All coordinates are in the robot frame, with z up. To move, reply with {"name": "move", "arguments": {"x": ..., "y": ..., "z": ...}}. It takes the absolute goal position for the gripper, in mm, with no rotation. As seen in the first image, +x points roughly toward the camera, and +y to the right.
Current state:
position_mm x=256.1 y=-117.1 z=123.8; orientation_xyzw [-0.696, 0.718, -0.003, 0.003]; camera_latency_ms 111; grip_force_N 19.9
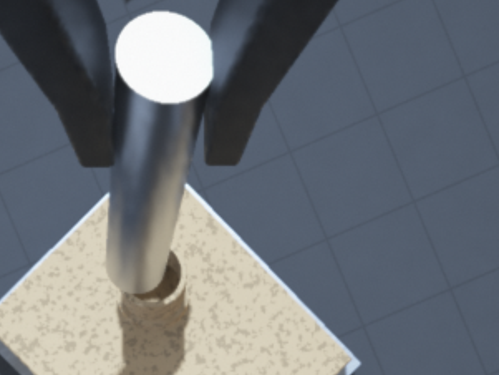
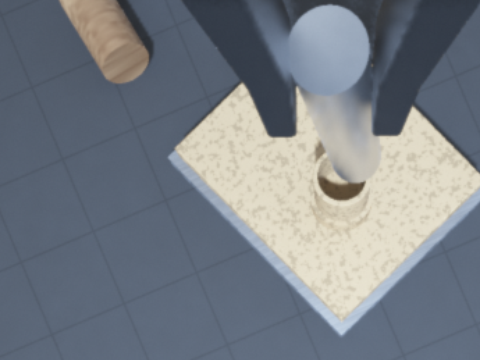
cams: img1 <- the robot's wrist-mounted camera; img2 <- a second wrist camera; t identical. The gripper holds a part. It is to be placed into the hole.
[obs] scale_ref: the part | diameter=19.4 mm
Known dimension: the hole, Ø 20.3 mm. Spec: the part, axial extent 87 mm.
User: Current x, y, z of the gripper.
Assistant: x=256.1 y=-117.1 z=123.8
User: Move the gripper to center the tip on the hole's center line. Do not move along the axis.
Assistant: {"name": "move", "arguments": {"x": 254.4, "y": -111.8, "z": 123.8}}
